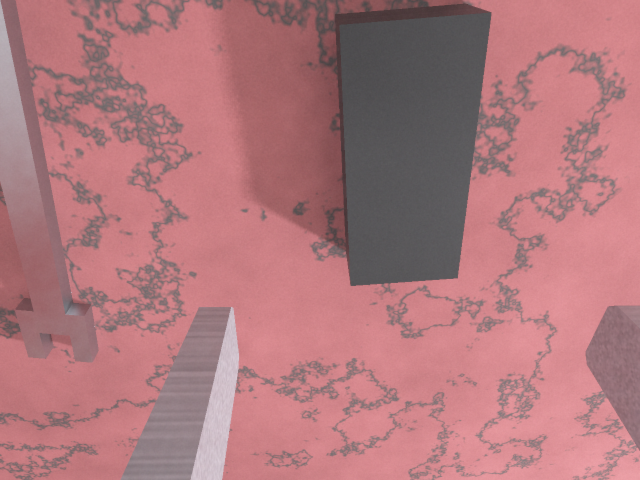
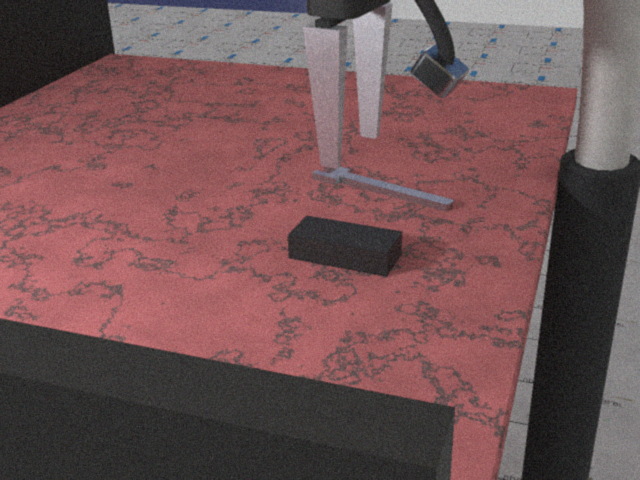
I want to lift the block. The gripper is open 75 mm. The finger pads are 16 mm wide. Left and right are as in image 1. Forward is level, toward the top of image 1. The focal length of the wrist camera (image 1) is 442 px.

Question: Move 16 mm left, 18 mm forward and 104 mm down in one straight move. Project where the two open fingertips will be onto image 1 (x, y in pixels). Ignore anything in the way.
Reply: (226, 100) and (423, 102)

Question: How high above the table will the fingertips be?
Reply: 1 mm

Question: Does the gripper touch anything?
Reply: Yes

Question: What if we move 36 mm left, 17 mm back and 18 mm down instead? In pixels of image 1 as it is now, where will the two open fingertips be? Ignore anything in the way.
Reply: (111, 331) and (401, 329)
